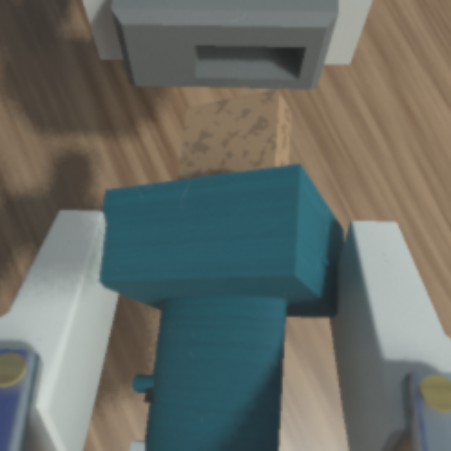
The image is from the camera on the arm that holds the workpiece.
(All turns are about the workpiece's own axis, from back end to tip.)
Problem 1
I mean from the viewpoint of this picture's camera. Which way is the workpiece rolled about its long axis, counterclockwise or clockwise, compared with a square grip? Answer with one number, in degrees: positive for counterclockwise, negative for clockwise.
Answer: 26
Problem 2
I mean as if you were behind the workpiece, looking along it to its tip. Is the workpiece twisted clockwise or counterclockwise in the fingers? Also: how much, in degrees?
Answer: counterclockwise, 26°
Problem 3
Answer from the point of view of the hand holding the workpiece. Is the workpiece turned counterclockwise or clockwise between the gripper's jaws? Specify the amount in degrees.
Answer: counterclockwise, 26°
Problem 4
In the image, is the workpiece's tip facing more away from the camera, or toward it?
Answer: away
